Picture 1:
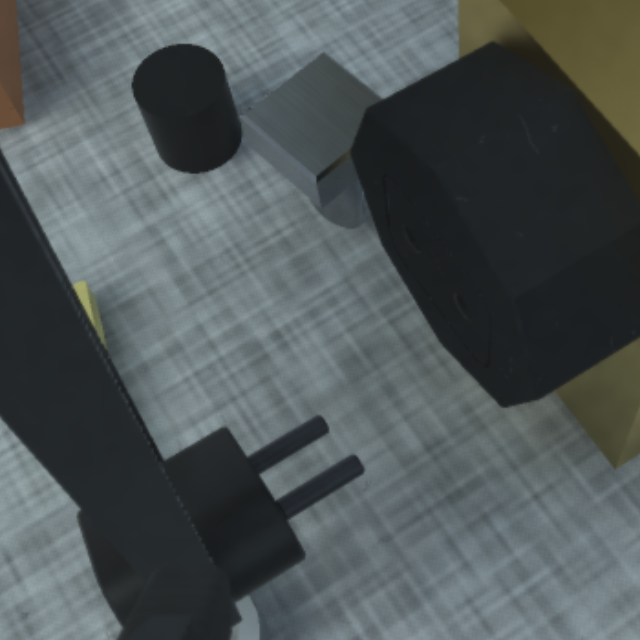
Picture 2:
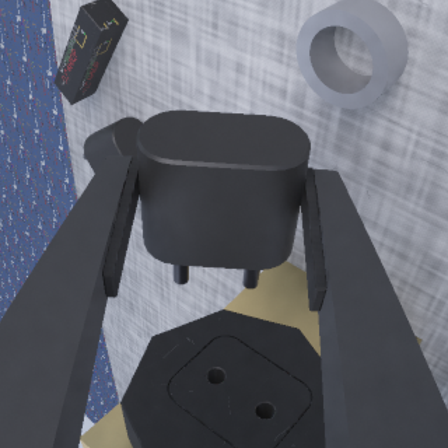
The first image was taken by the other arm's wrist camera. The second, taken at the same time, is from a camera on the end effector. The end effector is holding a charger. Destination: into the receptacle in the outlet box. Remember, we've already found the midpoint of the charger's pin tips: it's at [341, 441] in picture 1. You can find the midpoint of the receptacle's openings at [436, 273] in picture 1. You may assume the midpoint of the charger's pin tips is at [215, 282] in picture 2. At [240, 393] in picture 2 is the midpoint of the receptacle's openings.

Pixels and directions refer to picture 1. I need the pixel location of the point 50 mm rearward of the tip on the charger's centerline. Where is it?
[110, 581]

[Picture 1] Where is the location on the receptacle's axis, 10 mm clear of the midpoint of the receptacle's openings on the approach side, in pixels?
[394, 297]

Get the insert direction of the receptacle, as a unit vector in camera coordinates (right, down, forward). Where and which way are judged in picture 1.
[0.84, -0.50, 0.20]

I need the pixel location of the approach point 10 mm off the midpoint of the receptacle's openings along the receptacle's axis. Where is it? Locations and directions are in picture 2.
[242, 377]

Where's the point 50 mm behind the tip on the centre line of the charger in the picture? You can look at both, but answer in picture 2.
[224, 136]

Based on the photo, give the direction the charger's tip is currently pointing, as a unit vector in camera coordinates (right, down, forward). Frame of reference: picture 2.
[-0.05, 0.81, 0.58]

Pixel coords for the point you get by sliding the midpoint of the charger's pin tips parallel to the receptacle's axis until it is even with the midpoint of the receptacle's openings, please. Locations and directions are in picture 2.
[211, 346]

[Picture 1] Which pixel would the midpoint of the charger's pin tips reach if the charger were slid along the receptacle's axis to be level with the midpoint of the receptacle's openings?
[485, 355]

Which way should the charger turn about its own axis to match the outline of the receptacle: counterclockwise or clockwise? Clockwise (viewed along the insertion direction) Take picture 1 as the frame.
Clockwise

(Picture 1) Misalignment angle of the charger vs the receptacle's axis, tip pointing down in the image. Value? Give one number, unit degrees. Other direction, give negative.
0
